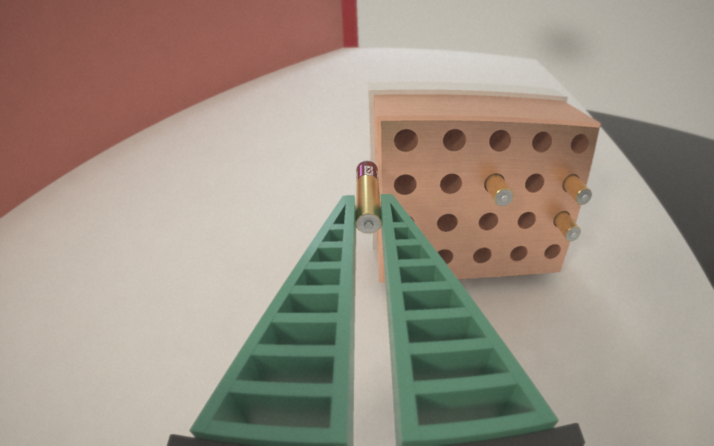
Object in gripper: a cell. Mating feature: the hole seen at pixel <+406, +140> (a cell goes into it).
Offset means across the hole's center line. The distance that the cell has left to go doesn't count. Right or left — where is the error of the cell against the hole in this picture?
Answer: Left
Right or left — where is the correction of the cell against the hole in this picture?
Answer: Right
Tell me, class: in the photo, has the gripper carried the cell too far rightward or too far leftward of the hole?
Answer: It has carried it too far leftward.
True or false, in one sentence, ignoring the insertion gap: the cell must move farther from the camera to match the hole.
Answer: False, it must not move farther from the camera.
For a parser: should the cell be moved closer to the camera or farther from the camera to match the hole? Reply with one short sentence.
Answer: It should be moved closer to the camera.
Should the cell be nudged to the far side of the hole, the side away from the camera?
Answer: No
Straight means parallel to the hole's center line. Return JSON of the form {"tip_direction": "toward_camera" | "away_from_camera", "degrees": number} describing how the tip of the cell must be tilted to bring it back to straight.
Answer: {"tip_direction": "away_from_camera", "degrees": 4}
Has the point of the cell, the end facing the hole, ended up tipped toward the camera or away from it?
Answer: Toward the camera
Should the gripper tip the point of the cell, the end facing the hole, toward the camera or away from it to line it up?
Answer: Away from it
